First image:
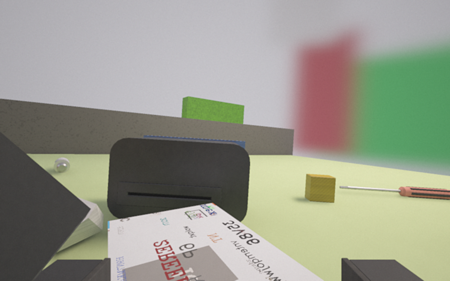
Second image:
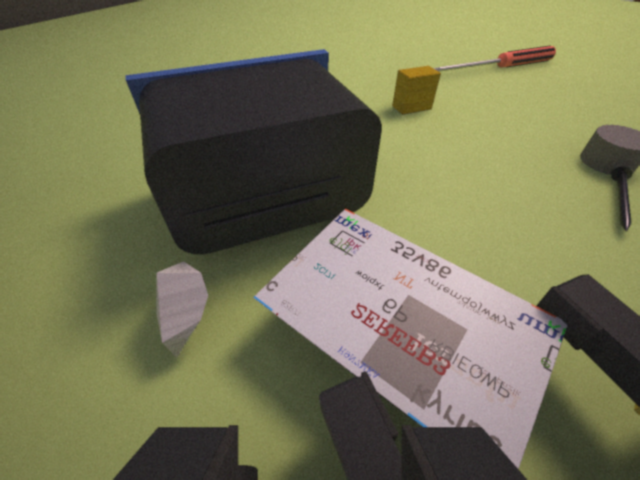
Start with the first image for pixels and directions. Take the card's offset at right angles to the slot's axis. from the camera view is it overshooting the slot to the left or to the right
to the right

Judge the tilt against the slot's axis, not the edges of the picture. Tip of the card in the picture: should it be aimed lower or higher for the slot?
lower

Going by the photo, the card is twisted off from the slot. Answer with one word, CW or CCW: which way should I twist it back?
CW

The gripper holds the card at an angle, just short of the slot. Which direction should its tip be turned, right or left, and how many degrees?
Right, 29 degrees
